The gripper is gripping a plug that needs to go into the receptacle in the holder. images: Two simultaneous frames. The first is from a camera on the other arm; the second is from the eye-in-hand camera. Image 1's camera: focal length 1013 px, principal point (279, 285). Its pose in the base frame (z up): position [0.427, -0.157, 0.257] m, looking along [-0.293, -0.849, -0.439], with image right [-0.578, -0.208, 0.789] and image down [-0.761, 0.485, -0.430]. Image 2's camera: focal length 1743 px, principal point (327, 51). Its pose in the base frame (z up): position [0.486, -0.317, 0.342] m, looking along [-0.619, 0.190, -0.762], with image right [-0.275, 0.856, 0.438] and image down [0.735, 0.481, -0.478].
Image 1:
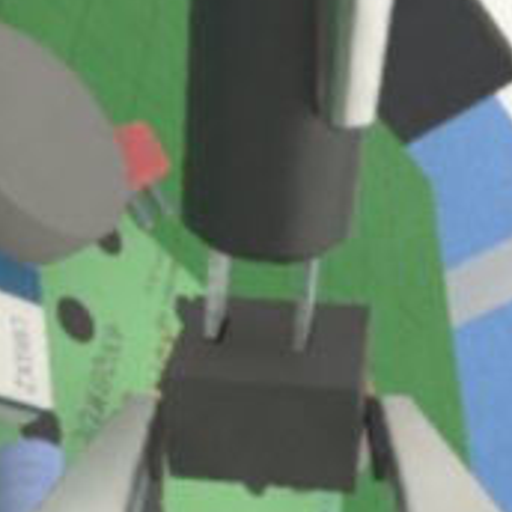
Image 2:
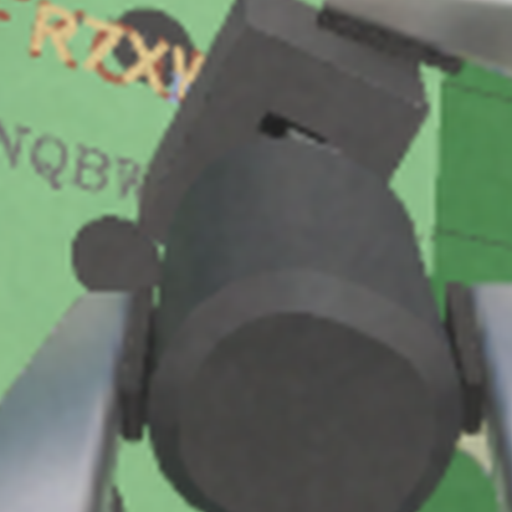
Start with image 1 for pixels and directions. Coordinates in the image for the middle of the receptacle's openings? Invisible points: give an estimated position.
(260, 332)
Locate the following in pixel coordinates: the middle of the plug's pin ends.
(257, 335)
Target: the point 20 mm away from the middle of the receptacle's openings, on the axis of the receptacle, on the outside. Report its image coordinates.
(257, 209)
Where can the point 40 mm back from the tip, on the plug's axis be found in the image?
(280, 64)
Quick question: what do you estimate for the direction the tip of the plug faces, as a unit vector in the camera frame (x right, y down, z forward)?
[-0.08, 0.87, 0.48]
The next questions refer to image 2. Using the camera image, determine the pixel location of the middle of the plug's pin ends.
(285, 195)
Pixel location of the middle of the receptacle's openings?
(265, 182)
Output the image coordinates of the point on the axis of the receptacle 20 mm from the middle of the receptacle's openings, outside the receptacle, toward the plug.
(264, 261)
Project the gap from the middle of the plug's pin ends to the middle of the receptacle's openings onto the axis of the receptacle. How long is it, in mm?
1.1 mm
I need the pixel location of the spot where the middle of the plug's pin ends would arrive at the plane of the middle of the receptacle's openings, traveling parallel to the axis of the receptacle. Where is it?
(285, 191)
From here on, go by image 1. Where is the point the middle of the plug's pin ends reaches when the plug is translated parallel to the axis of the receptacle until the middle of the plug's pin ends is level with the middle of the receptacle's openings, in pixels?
(257, 341)
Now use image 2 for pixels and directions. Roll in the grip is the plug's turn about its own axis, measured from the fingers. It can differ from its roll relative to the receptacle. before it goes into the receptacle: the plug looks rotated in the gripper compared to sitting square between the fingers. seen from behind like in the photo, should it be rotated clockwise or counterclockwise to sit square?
counterclockwise
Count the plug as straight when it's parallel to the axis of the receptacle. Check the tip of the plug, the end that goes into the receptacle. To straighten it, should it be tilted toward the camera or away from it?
Toward the camera
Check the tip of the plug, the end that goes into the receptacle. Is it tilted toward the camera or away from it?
Away from it
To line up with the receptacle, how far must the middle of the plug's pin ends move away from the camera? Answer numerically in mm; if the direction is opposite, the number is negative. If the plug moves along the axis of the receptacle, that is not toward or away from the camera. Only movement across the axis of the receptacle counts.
-1.1
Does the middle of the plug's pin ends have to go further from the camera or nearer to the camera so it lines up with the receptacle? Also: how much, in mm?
nearer, 1.1 mm
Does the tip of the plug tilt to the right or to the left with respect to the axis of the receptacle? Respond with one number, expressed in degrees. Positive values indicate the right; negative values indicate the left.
-1
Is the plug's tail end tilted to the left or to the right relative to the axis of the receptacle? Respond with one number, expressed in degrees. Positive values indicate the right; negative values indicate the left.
1
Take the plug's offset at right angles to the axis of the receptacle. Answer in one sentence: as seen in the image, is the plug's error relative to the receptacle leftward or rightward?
Its error is rightward.
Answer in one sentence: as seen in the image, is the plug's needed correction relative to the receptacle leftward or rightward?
Its needed correction is leftward.
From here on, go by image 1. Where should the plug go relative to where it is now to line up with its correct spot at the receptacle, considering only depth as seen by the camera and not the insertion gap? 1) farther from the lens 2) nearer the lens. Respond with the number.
1
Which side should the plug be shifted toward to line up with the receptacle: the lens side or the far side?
the far side
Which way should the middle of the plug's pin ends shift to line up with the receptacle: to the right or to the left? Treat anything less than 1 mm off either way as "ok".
ok
